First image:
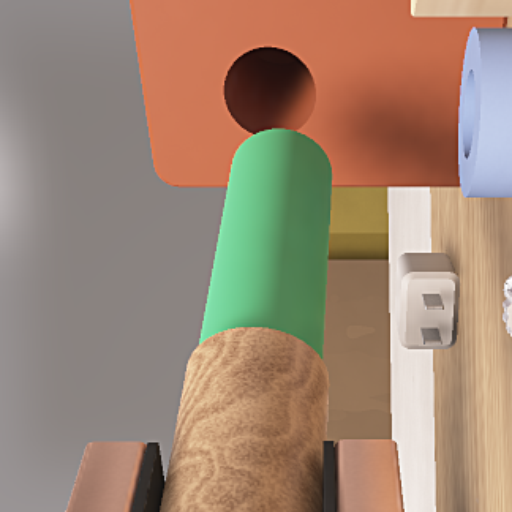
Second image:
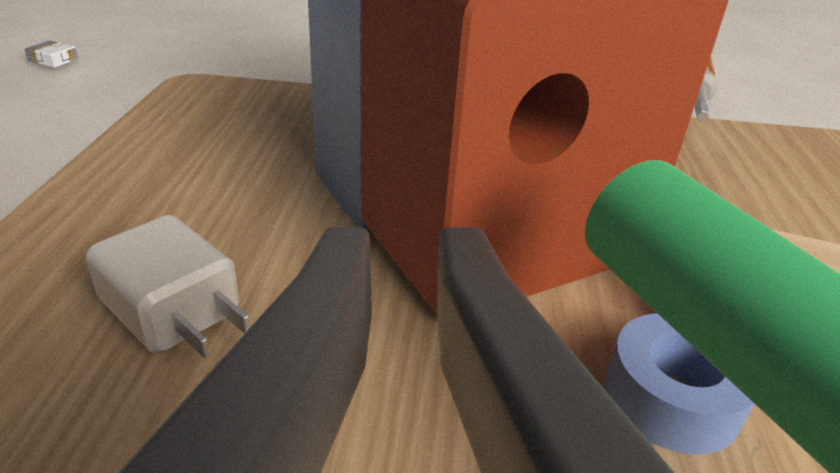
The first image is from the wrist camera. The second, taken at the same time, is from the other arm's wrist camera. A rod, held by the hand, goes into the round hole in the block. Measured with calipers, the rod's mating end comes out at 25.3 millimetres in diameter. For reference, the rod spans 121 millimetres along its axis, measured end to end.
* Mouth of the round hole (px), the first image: (269, 94)
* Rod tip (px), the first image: (281, 175)
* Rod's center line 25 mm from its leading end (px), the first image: (274, 236)
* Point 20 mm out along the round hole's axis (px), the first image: (265, 126)
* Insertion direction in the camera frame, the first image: [0.02, -0.70, 0.71]
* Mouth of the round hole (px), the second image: (549, 120)
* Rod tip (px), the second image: (633, 212)
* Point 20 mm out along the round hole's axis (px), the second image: (601, 154)
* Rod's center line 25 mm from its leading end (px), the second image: (718, 278)
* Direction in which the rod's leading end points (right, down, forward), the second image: [-0.38, -0.53, 0.76]
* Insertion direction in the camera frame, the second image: [-0.46, -0.53, 0.72]
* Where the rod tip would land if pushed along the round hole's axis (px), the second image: (532, 140)
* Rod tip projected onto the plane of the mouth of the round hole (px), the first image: (288, 109)
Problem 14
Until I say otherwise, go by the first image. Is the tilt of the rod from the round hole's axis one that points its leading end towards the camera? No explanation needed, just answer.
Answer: Yes
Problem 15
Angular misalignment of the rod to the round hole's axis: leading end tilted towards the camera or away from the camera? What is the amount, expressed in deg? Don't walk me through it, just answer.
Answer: 5° towards
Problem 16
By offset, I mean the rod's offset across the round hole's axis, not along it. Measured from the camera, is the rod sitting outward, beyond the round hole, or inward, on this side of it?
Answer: Outward
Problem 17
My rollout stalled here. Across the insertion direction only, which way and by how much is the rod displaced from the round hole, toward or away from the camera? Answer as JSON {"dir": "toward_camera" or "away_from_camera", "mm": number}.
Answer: {"dir": "away_from_camera", "mm": 3.7}
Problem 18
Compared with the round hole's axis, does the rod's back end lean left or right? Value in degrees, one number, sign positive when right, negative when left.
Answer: 0
